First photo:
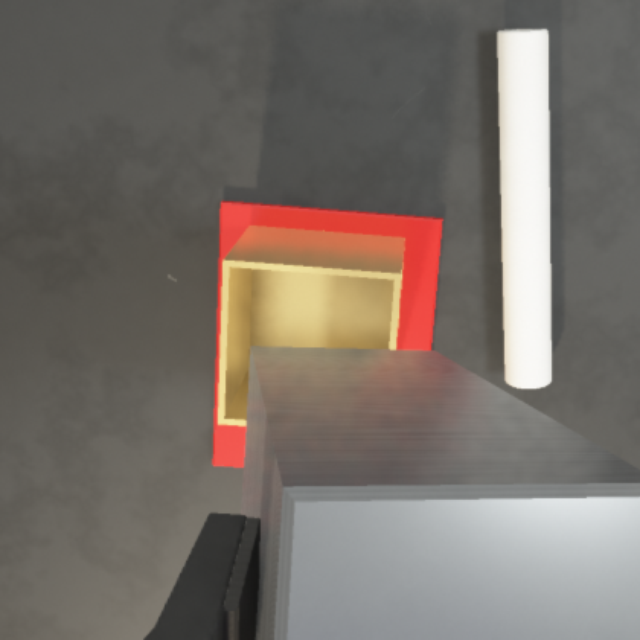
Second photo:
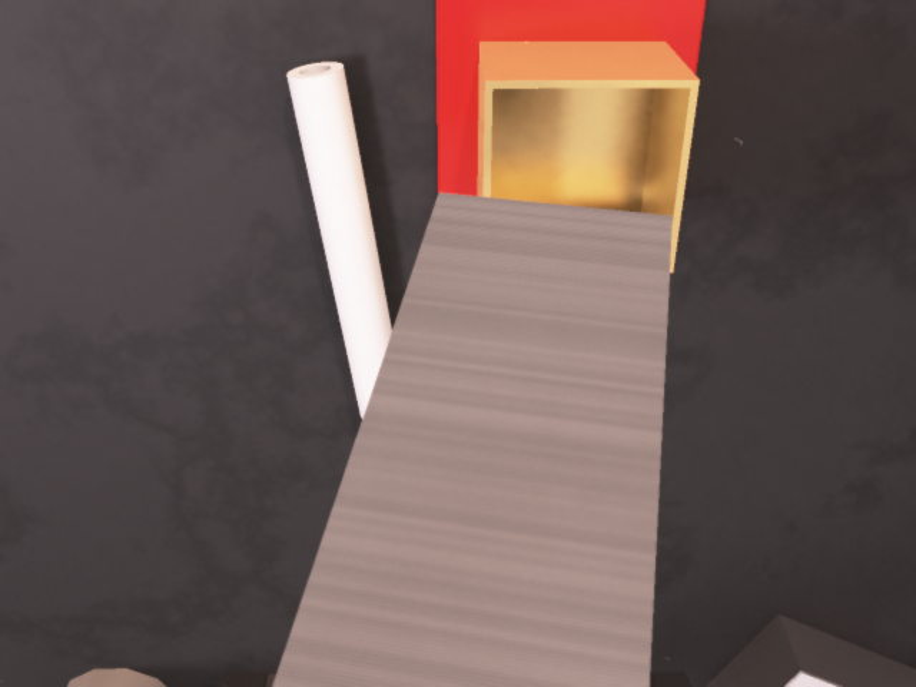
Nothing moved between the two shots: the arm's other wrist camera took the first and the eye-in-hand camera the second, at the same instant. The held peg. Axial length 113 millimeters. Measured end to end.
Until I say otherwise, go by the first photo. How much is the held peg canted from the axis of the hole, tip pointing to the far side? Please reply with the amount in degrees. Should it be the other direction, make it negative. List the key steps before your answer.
Tip at (338, 440)
50 mm back along its center line: (374, 506)
If it were straight, that would be at (310, 580)
The difference has a component of 77.5 px to the near side
At about 5.19 px/mm, that's 77.5 / 5.19 = 14.9 mm
Its rear end leans asin(14.9 / 50) = 17° that way, so its tip points to the far side
Final answer: 17
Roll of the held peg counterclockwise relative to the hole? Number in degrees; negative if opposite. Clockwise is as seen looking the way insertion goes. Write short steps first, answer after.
Across its tip, its midline runs from (250, 440) to (423, 440)
Matched to the hole, that would run from (250, 440) to (423, 440)
So it's rolled about 0°
Final answer: 0
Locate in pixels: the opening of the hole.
(307, 350)
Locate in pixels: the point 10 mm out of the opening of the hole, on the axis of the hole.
(302, 364)
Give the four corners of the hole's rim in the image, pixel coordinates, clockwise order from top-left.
(229, 266), (394, 279), (382, 430), (224, 418)
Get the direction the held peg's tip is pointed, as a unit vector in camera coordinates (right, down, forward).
[-0.22, 0.03, 0.97]
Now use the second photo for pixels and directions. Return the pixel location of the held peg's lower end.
(548, 285)
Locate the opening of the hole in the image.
(584, 182)
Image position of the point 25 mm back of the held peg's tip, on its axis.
(531, 380)
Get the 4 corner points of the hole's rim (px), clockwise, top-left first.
(492, 88), (690, 87), (666, 266), (489, 266)
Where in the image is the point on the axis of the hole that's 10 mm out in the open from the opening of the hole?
(590, 197)
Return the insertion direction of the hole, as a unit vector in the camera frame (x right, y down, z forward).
[-0.01, -0.52, 0.86]
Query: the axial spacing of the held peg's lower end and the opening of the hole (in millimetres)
52.1
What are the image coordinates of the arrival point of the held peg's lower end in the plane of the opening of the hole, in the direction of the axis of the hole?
(527, 186)
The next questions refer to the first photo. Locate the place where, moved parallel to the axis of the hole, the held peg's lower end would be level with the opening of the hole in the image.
(357, 350)
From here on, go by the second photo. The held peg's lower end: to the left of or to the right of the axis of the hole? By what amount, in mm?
13.5 mm left
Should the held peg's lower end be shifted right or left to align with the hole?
Right
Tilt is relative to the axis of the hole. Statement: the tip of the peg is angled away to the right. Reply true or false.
true
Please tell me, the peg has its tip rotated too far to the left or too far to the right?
Too far to the right.
